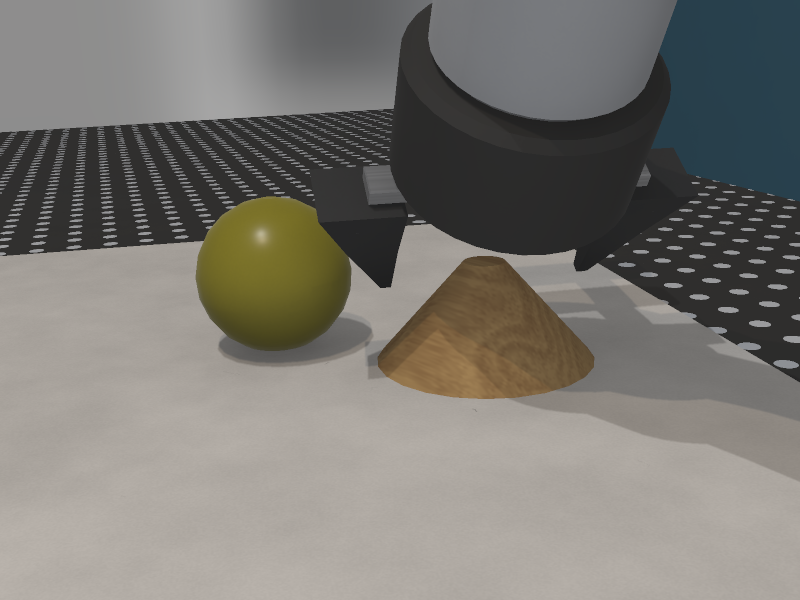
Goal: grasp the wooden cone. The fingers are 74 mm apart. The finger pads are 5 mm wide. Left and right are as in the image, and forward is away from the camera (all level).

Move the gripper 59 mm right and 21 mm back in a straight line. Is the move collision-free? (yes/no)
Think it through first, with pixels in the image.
Path of the gripper's tip: [484, 275] to [652, 286]
Height above the table: 27 mm to 27 mm
After 19 mm, a finger hits the wooden cone at [439, 289].
Answer: no
